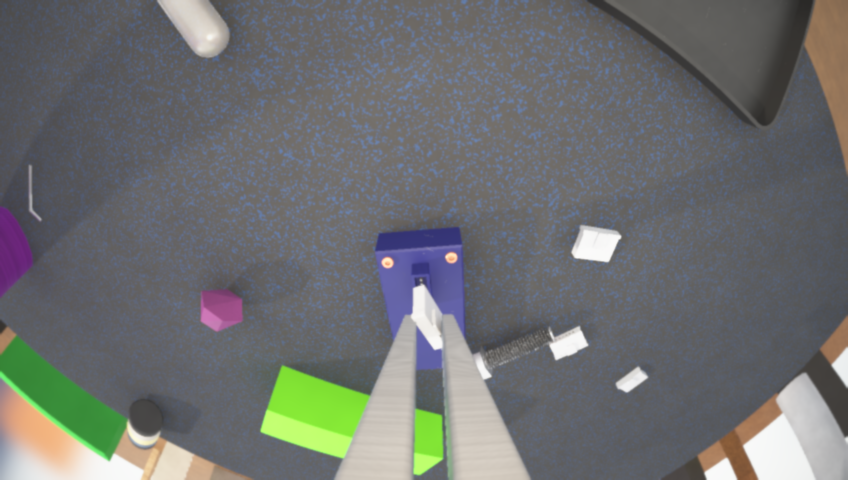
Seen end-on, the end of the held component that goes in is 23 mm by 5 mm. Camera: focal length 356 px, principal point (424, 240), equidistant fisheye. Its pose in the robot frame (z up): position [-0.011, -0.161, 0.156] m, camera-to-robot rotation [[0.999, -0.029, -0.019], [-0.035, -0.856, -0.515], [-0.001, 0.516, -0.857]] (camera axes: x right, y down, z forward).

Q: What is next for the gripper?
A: Swing the held component's back end 6.6 degrees to the near side, pivoting on its leading end. Turn it 17.9 degrees clockwise, as seen from its back end. Move the held component 0.003 m left and 0.002 m to the far side. Then push it straight in.
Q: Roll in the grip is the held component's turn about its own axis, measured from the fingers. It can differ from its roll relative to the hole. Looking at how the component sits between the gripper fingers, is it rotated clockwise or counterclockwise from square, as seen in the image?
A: Counterclockwise
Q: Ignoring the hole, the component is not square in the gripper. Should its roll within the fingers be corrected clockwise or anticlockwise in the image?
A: Clockwise
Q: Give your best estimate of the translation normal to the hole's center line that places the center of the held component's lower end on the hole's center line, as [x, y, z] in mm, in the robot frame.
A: [-3.0, -2.1, 0.0]
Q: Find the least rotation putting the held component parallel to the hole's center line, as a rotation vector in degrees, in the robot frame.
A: [-7, 0, 0]
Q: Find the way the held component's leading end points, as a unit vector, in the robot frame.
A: [0.00, 0.12, -0.99]
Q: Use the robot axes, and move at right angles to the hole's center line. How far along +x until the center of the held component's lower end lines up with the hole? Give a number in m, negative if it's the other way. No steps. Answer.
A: -0.003
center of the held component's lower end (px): (429, 302)
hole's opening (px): (422, 296)
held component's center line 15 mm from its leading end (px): (429, 328)
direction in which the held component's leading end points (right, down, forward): [-0.01, -0.61, 0.79]
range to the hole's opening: 16.8 cm
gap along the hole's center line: 0.006 m
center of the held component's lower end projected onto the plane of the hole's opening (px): (428, 293)
